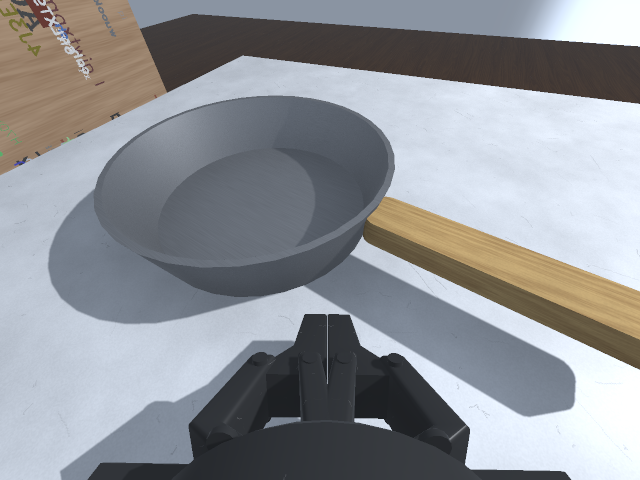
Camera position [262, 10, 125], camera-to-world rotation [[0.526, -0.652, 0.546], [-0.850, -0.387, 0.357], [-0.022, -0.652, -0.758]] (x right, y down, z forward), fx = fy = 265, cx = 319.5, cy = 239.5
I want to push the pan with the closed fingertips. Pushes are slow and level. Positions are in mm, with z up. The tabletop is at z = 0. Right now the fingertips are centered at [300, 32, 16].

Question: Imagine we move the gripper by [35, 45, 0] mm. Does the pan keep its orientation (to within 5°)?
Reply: Yes

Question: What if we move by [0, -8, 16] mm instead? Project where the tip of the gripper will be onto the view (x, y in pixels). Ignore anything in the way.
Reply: [346, 325]

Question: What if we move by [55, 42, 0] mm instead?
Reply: [313, 216]
